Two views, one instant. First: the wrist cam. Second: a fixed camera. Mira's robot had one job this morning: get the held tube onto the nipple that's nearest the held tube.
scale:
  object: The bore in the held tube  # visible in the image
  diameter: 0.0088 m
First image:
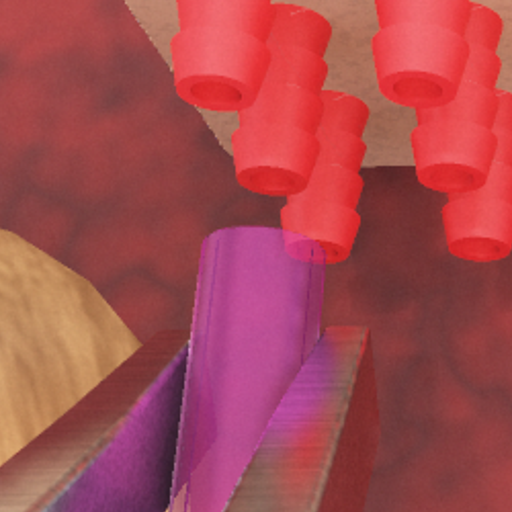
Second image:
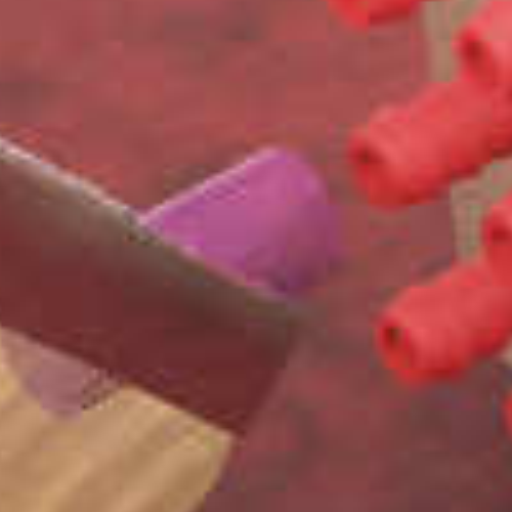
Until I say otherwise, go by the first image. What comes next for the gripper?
It's lined up and straight, so guide it straight on.
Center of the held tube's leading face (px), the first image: [265, 248]
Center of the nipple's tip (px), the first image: [272, 181]
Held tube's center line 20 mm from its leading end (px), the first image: [243, 453]
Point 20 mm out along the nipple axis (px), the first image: [251, 378]
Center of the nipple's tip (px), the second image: [372, 174]
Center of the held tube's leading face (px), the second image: [304, 210]
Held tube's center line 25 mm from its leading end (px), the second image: [58, 342]
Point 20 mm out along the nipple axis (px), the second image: [177, 278]
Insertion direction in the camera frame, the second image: [0.75, -0.46, 0.47]
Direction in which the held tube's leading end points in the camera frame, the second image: [0.75, -0.46, 0.47]
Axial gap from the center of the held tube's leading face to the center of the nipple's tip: 7.1 mm
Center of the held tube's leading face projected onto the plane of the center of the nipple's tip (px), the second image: [372, 174]
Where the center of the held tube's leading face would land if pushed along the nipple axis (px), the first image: [272, 181]
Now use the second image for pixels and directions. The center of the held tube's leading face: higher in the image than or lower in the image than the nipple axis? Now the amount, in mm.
0.0 mm
